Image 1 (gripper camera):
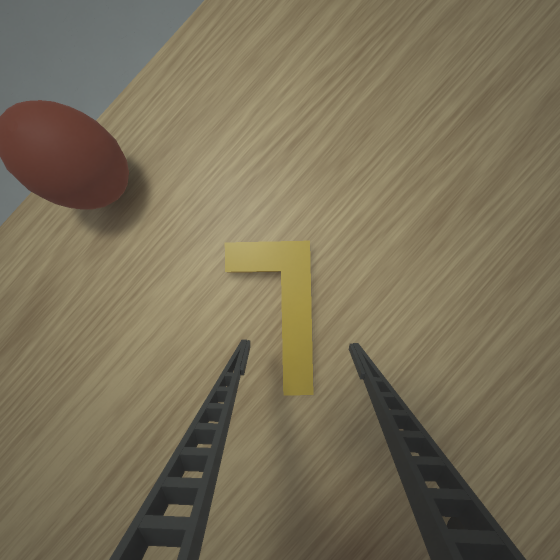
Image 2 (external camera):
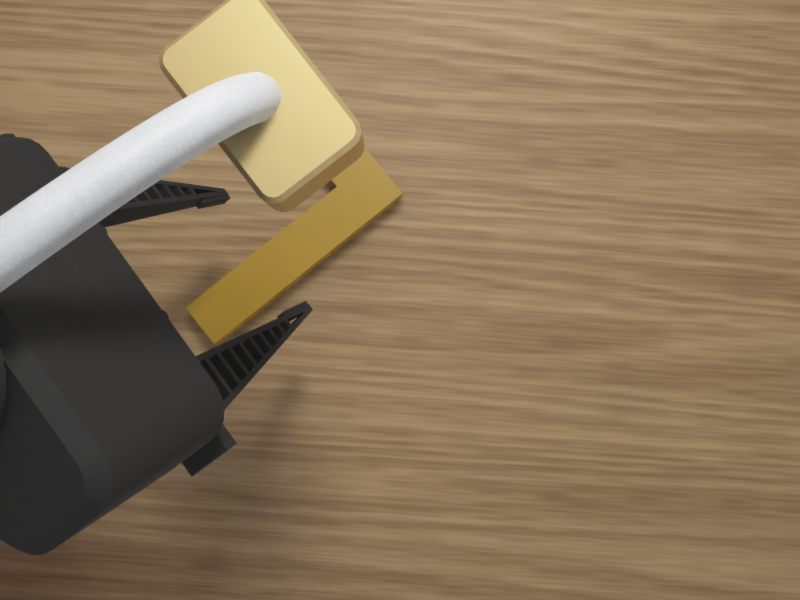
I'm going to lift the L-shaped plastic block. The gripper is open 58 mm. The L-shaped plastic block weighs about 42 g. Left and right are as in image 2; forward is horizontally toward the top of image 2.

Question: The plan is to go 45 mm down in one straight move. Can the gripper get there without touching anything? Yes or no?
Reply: Yes
